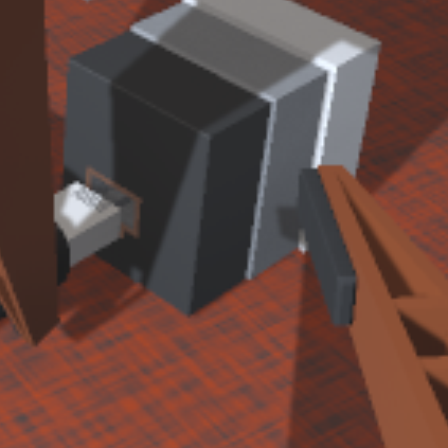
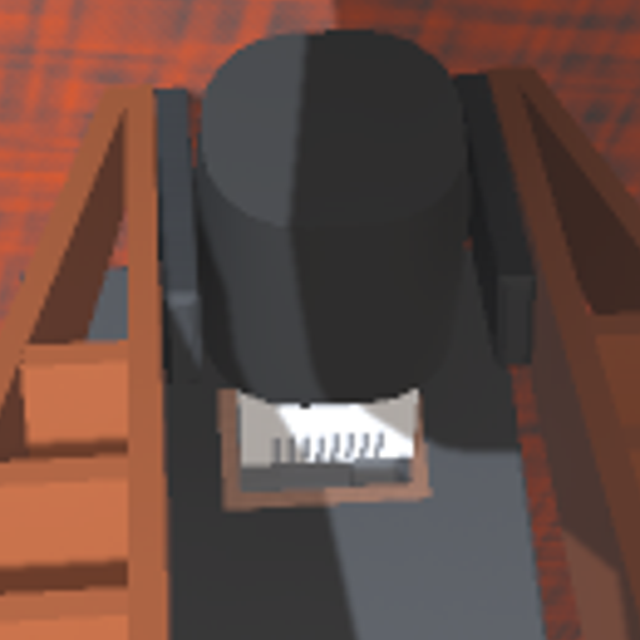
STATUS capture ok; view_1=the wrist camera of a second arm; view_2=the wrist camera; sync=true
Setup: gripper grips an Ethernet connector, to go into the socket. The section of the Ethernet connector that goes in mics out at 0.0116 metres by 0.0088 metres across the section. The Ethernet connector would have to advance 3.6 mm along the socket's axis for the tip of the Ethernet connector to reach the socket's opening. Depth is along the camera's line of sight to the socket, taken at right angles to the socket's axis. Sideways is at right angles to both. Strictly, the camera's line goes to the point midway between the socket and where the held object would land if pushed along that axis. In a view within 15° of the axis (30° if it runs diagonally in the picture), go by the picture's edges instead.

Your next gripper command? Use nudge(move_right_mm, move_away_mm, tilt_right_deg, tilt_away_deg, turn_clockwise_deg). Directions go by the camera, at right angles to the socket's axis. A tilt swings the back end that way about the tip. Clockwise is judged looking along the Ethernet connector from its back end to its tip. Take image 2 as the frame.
nudge(0.0, 0.0, 0, 0, 0)
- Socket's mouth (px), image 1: (112, 201)
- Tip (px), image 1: (98, 209)
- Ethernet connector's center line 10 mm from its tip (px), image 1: (60, 230)
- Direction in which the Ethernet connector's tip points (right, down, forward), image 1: [0.69, -0.35, 0.63]
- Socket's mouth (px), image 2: (322, 443)
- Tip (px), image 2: (323, 418)
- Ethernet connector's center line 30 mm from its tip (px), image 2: (331, 177)
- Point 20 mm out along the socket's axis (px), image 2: (327, 296)
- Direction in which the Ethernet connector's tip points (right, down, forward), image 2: [-0.01, 0.62, 0.78]
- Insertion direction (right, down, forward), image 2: [-0.01, 0.62, 0.79]
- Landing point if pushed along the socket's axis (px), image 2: (322, 443)
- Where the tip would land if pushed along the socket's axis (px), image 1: (112, 201)
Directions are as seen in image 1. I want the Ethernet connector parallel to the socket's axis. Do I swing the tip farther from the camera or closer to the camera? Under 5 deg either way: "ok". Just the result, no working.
ok
